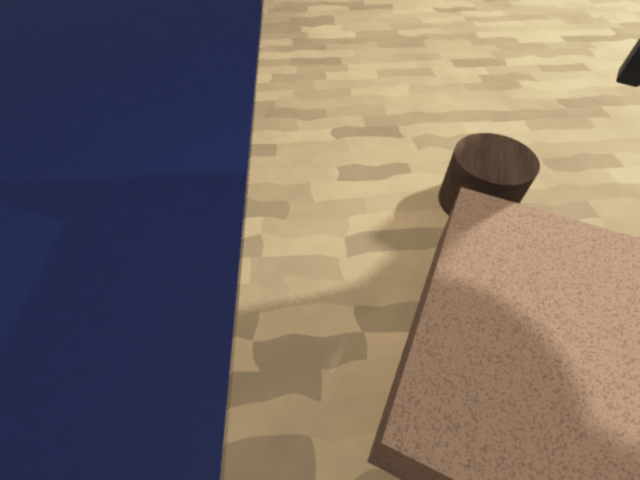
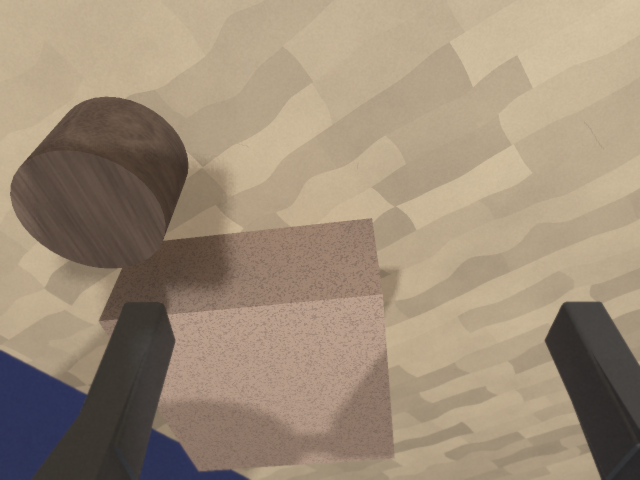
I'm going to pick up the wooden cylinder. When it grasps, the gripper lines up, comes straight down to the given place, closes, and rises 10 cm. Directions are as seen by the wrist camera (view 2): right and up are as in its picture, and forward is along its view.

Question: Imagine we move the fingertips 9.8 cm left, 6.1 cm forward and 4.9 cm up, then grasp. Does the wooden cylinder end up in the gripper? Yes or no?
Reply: Yes
